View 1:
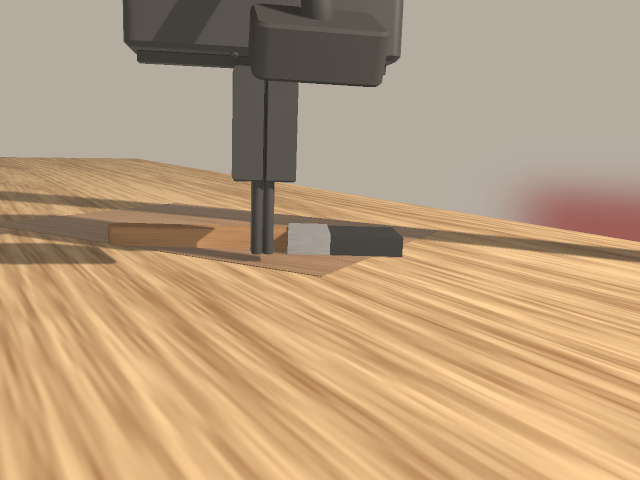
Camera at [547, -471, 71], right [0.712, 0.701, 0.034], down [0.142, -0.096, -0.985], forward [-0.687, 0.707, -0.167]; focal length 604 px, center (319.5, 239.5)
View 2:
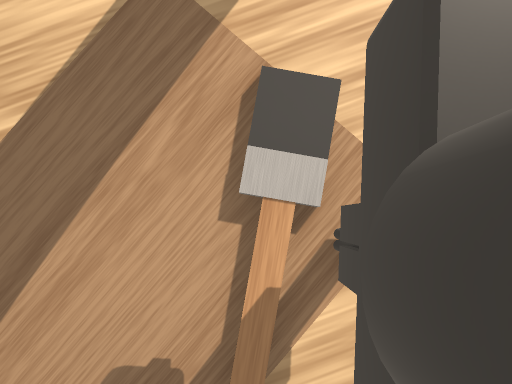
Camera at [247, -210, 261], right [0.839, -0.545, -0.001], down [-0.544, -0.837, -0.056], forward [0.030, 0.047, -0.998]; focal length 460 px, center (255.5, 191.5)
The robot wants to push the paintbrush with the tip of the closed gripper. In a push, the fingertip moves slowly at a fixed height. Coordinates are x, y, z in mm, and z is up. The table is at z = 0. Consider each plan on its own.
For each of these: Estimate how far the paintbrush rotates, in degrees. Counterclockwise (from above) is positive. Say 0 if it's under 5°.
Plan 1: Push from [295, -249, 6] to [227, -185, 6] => -24
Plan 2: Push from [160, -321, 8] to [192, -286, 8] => 0
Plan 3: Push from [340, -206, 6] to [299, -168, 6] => 16
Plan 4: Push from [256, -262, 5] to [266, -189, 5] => 0
